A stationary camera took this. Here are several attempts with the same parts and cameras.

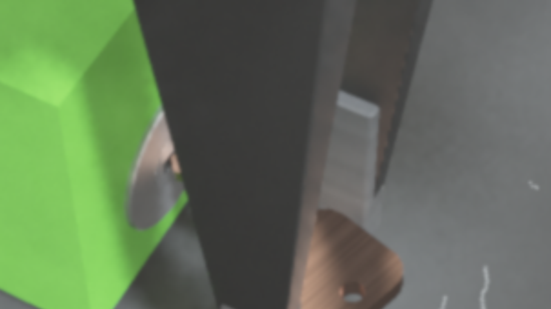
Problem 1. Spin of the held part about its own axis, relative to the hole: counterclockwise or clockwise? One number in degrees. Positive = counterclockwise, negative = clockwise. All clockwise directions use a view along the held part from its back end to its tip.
0
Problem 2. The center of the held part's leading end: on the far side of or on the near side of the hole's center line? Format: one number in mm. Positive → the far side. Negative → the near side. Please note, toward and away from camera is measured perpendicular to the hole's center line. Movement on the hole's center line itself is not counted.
0
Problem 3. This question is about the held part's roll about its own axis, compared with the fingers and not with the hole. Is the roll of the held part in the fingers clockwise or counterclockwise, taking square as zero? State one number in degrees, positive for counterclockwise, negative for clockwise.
-1
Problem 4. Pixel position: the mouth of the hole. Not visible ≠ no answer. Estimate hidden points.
(172, 156)
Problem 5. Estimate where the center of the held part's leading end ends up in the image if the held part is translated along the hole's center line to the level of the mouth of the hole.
(172, 157)
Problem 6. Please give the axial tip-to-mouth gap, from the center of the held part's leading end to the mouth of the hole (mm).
1 mm

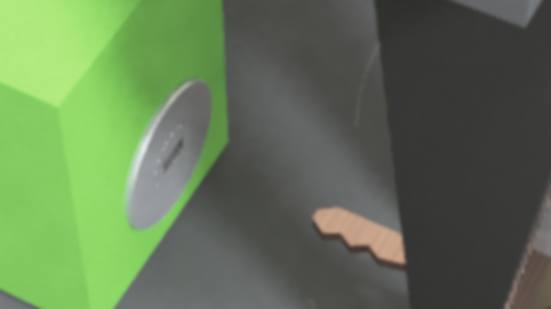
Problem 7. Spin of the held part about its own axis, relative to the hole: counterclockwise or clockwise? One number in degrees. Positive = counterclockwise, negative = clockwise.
0
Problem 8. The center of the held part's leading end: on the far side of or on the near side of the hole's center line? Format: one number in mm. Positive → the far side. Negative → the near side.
0
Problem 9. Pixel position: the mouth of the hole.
(172, 156)
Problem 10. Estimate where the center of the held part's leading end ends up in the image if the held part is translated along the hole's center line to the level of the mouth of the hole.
(172, 156)
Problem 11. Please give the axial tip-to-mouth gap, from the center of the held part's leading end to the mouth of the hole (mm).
28 mm

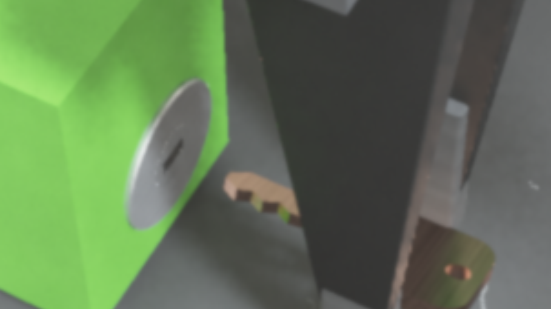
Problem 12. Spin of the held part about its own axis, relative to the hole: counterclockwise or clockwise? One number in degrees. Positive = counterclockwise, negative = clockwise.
-19
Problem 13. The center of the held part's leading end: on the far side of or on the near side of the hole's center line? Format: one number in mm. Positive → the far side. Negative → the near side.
0
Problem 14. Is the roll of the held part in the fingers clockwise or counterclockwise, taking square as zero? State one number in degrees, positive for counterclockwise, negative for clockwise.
-22
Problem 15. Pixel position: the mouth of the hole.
(172, 156)
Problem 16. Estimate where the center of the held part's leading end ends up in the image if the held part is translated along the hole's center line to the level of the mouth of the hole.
(172, 156)
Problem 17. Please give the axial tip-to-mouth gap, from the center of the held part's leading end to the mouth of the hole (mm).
11 mm

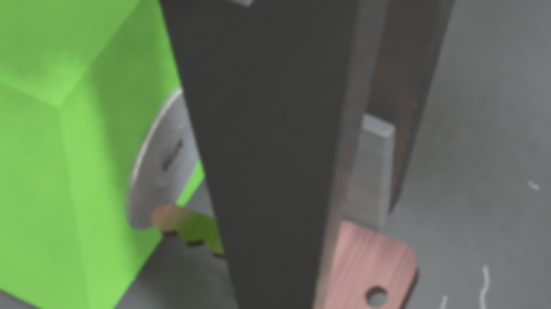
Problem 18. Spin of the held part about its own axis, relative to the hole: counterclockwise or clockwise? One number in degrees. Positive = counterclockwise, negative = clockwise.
+15
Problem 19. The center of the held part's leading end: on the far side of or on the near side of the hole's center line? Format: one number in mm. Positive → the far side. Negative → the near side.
-3
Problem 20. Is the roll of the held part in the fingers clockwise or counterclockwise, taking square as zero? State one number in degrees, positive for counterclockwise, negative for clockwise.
+15
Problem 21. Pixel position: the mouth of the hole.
(172, 156)
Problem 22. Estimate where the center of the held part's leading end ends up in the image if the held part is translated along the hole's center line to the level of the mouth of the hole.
(143, 210)
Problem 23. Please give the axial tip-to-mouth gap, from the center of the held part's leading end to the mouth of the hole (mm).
2 mm

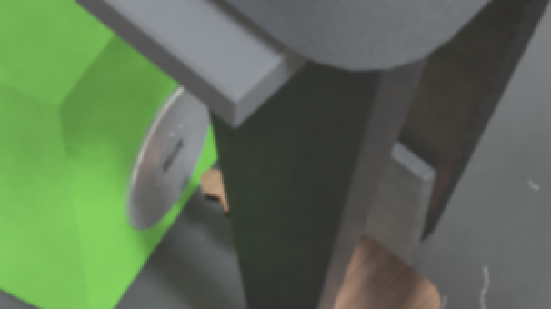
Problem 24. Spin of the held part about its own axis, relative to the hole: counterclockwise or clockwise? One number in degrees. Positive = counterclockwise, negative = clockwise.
+4
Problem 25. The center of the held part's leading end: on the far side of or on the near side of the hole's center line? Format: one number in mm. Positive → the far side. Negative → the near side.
+3
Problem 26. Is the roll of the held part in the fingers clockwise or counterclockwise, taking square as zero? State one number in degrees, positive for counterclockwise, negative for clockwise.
0
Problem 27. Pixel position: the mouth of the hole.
(172, 156)
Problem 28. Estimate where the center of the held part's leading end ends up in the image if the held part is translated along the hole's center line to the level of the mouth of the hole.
(175, 163)
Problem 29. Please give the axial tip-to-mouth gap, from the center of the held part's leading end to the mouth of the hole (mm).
6 mm

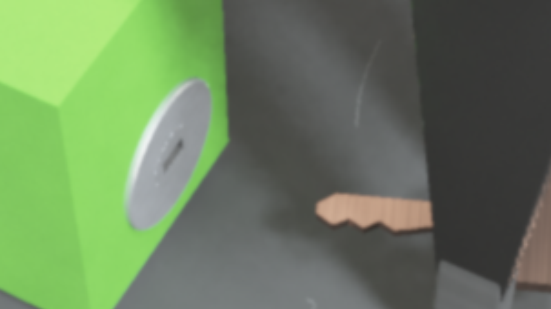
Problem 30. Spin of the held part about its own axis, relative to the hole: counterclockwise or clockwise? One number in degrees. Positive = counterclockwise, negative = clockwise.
+9
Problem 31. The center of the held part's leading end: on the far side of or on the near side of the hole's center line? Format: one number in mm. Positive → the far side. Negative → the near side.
+1
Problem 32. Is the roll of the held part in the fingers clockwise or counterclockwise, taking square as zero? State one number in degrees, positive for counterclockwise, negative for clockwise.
+9
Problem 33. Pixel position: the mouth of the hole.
(172, 156)
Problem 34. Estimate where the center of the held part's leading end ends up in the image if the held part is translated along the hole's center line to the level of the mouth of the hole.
(176, 150)
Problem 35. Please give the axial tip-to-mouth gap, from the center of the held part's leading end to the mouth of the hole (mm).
28 mm

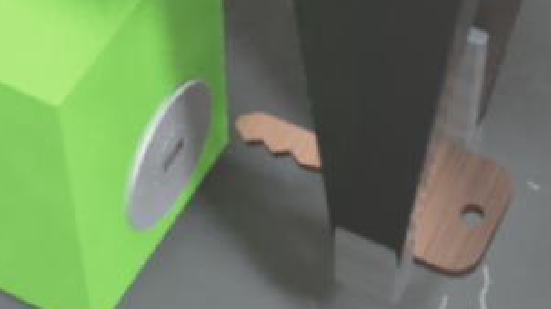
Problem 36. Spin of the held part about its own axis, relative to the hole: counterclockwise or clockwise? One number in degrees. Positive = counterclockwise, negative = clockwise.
+12
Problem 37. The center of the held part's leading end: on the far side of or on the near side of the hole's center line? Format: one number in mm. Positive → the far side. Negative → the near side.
-5
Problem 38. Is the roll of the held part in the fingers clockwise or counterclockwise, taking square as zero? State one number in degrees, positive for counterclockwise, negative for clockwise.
+12
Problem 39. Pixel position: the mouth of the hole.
(172, 156)
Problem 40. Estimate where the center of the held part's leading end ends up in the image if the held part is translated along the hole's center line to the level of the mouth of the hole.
(185, 101)
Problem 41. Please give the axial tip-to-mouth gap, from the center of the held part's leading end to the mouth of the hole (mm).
11 mm

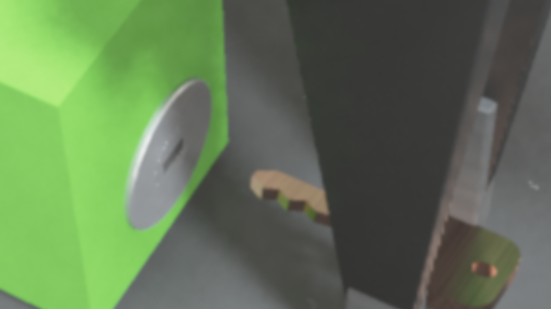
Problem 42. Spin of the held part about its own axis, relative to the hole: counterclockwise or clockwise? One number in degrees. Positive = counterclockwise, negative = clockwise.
-18
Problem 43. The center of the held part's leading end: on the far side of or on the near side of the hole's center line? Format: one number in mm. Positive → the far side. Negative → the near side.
+3
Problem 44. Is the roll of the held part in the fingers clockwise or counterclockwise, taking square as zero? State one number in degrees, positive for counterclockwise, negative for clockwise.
-20
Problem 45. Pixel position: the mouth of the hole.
(172, 156)
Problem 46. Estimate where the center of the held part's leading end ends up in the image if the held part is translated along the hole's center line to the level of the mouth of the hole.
(183, 148)
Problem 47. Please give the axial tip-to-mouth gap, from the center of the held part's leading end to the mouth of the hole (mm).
14 mm
